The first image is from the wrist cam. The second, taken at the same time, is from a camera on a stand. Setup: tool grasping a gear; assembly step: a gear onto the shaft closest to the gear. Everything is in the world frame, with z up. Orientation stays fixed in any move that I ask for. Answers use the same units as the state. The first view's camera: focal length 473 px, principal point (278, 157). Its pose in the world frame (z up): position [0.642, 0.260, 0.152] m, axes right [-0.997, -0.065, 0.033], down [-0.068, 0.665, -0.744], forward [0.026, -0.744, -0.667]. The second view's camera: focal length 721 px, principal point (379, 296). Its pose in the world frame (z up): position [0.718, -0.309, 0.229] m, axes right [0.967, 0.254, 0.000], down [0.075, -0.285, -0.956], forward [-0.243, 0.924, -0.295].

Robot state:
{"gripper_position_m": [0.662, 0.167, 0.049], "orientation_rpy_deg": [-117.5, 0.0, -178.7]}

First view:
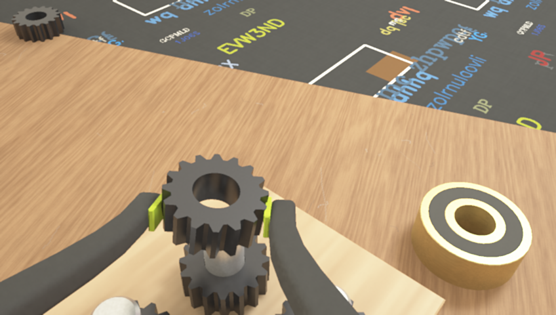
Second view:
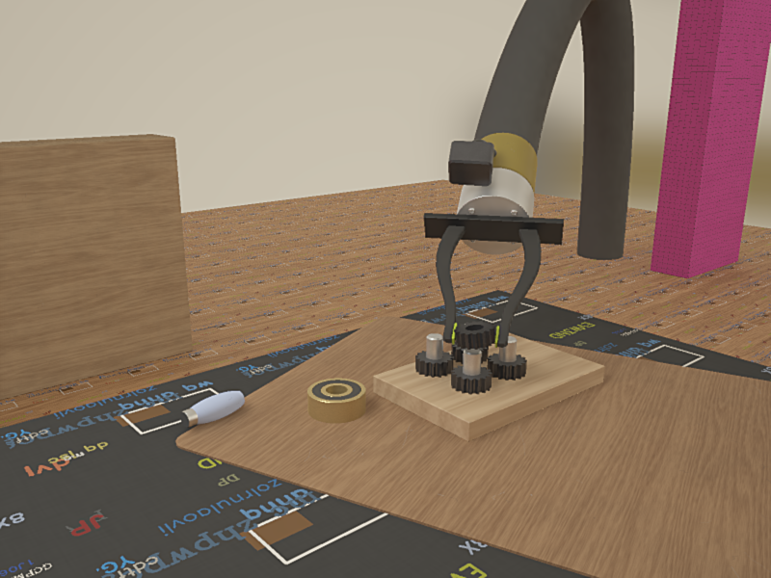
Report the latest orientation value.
[-117.5, 0.0, -178.7]

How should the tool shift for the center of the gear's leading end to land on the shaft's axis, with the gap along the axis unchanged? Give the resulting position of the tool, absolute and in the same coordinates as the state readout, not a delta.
[0.660, 0.166, 0.049]
